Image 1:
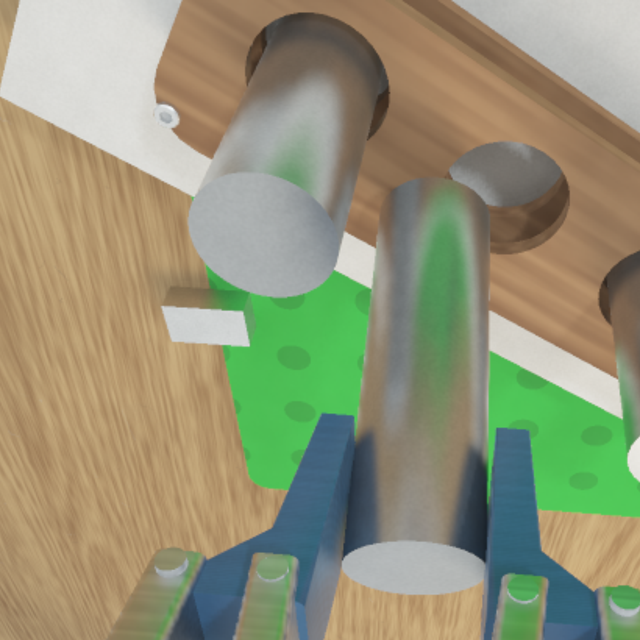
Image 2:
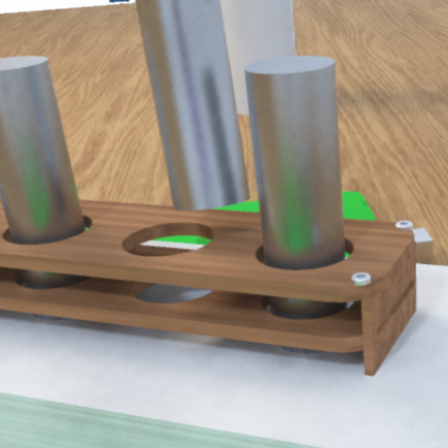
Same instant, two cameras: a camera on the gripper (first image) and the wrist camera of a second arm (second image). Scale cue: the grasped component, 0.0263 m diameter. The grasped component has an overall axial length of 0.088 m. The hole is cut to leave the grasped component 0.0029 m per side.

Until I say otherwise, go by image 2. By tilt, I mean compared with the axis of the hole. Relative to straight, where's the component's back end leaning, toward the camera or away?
It's leaning away from the camera.
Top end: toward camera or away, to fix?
toward
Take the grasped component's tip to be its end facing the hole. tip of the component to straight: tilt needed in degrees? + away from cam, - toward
+10°
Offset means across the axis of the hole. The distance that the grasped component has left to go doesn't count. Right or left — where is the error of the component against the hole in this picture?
Right
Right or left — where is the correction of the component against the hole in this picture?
Left
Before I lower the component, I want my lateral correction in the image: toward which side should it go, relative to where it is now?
The left.
